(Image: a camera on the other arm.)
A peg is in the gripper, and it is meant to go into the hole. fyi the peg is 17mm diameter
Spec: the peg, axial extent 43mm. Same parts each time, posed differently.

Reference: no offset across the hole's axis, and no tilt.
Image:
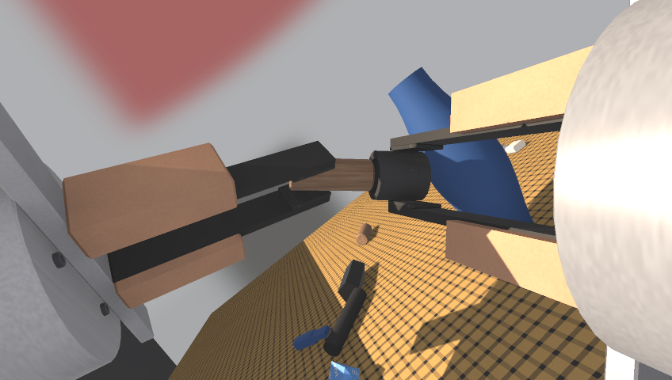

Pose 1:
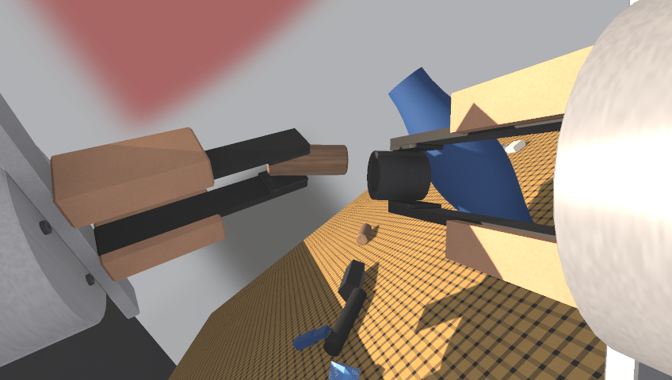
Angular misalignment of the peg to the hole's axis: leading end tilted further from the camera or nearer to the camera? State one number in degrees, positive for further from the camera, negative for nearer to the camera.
-2

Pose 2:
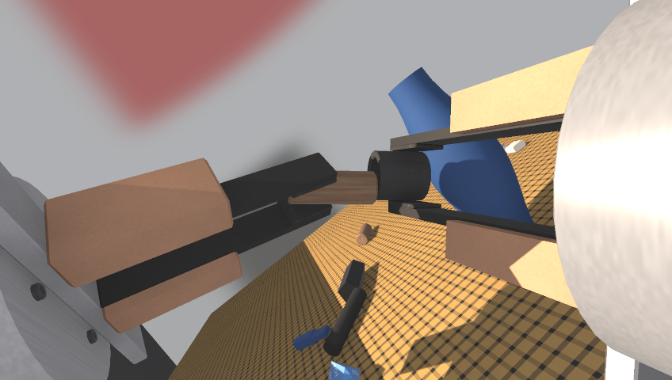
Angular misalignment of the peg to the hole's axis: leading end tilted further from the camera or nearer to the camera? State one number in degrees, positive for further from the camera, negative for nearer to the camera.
0

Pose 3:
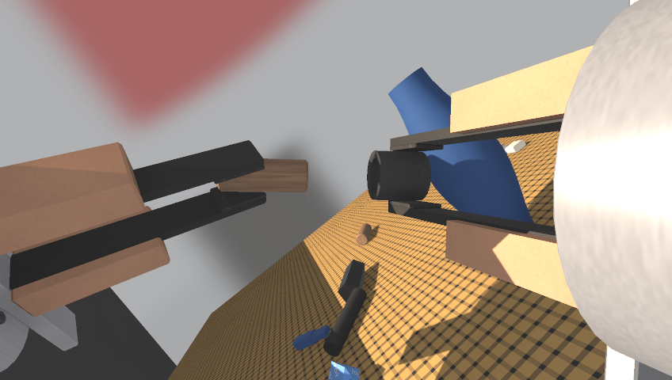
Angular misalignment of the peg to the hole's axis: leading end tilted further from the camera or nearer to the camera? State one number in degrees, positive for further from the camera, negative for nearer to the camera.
-1

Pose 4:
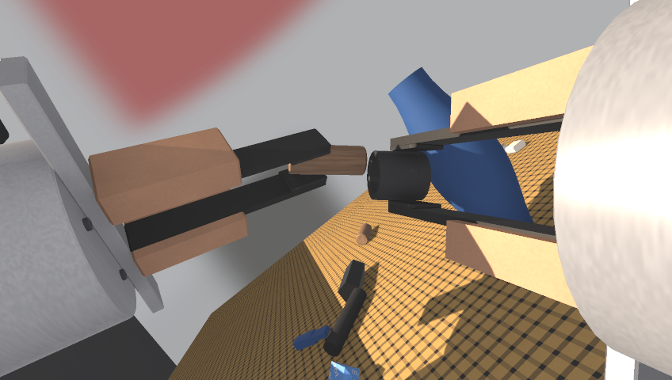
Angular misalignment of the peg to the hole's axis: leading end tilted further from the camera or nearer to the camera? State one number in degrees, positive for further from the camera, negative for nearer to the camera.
0

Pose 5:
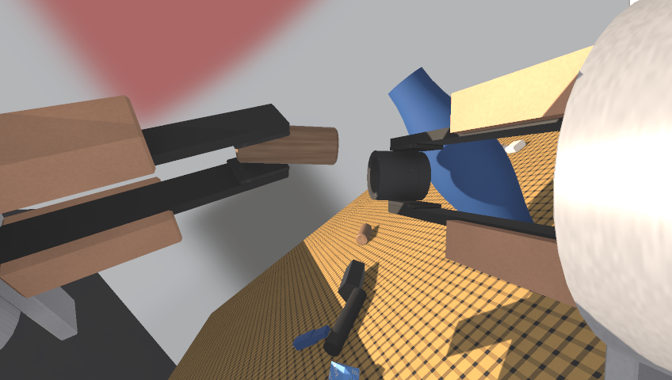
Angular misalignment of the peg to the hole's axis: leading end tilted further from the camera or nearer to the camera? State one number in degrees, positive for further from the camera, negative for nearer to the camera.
0
